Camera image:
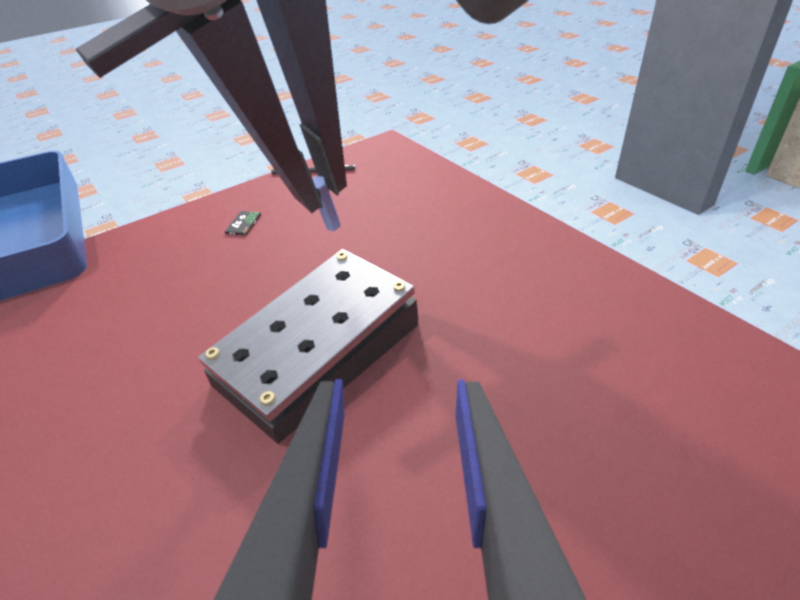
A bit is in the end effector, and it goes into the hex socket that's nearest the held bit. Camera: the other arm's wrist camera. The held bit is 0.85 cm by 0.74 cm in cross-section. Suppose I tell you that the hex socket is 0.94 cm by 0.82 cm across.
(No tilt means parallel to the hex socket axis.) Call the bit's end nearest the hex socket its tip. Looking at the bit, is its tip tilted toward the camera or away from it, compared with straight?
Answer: away

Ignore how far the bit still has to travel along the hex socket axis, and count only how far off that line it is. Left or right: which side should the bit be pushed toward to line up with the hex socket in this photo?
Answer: left

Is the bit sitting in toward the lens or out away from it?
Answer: out

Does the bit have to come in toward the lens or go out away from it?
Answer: in

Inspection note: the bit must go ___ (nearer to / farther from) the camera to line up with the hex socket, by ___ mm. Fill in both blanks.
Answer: Nearer to, 2.6 mm

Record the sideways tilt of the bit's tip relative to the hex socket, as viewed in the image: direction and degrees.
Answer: Right, 5°

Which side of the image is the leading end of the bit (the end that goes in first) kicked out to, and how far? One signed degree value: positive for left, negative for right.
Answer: -5°
